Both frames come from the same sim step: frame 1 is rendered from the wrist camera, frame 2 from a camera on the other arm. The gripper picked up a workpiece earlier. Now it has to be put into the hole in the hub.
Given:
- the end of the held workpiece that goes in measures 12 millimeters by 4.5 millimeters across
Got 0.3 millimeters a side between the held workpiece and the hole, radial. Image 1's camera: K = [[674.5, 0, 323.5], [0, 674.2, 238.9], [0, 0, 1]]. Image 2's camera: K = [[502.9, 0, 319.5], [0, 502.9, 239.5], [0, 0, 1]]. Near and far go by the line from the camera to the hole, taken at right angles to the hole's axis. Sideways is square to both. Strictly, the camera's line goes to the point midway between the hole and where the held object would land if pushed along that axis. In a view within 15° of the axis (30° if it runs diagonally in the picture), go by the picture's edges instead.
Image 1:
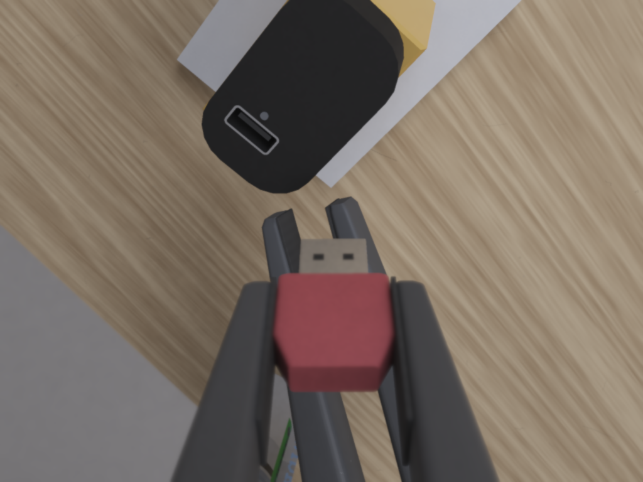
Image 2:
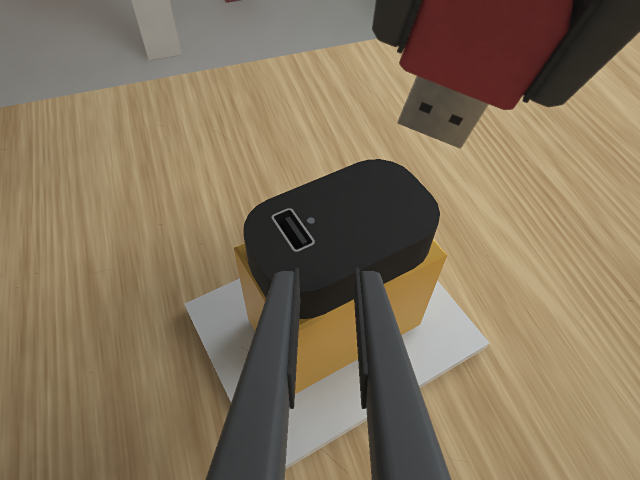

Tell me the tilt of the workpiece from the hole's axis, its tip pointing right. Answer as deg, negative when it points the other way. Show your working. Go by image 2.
Tip at (431, 128)
20 mm back along its center line: (481, 32)
If it were straight, that would be at (458, 21)
The difference has a component of 22.4 px right
At about 7.08 px/mm, that's 22.4 / 7.08 = 3.2 mm
Its tail end leans asin(3.2 / 20) = 9° that way, so its tip points left
So: -9
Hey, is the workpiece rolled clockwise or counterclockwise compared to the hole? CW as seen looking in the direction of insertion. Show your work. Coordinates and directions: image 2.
Across its tip, its midline runs from (399, 115) to (463, 141)
Matched to the hole, that would run from (412, 104) to (451, 153)
So it's rolled about 40° counterclockwise
So: counterclockwise
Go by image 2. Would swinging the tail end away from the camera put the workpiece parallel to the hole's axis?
yes
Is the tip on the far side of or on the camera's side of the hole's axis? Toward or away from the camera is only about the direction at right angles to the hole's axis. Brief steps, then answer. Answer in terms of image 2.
Image 2: tip at (431, 128), hole at (292, 229)
Image 1: tip at (333, 247), hole at (251, 130)
Let g be the gap along the axis, d the offset away from image 2's camera, and s the offset to the right in image 2
s ≈ 26.9 mm
In image 2 it looks 16.8 mm out along the axis: 0.61 g + 0.78 d - 0.13 s = 16.8
In image 1 it looks 9.2 mm out along the axis: 0.48 g - 0.58 d - 0.65 s = 9.2
Solving: g = 44.7 mm, d = -9.0 mm
So: camera's side
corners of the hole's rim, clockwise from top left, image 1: (237, 106), (277, 140), (265, 153), (225, 120)
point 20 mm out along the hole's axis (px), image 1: (227, 166)
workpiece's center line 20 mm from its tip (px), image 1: (333, 321)
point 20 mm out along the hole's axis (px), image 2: (290, 175)
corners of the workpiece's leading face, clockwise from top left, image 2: (403, 107), (465, 132), (460, 150), (396, 124)
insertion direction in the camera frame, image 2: [-0.02, 0.59, 0.81]
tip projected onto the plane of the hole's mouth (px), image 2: (395, 267)
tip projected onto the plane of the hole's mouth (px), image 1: (365, 146)
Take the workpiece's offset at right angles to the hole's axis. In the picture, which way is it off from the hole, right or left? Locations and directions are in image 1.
right
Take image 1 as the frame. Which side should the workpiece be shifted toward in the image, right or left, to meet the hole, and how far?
Left, 26.5 mm
